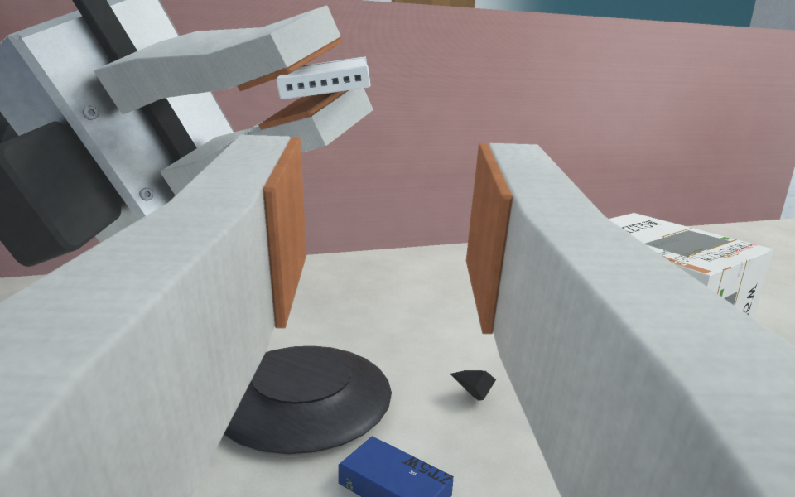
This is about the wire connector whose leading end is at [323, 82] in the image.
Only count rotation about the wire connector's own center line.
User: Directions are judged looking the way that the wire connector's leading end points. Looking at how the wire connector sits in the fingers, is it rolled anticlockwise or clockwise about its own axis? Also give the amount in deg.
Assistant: 16° anticlockwise
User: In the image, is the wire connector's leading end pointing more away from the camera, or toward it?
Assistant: Toward
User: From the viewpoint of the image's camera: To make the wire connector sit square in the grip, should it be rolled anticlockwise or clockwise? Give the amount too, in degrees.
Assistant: 16° anticlockwise
